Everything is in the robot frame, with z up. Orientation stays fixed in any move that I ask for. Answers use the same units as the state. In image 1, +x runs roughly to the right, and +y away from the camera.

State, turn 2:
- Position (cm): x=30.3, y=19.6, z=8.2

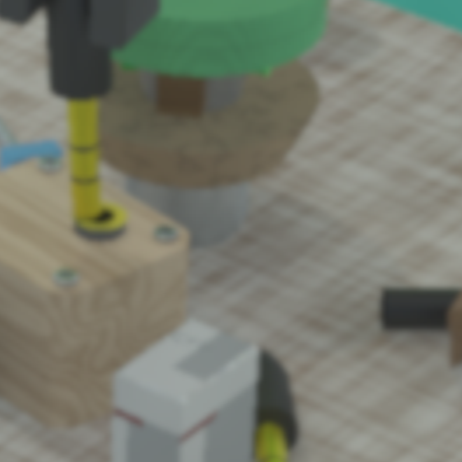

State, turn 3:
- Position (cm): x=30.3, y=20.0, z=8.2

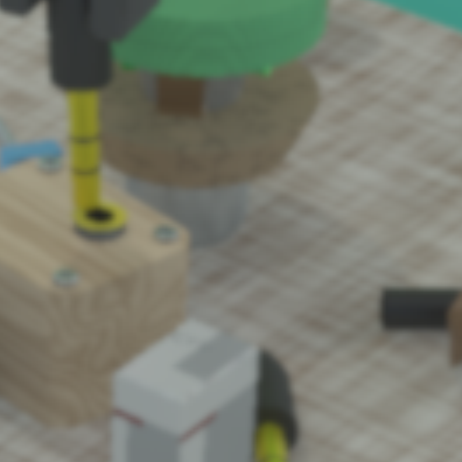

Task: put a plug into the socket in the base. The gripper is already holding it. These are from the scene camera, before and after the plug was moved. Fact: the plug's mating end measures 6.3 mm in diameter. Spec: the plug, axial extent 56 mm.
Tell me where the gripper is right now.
x=30.3, y=20.0, z=8.2
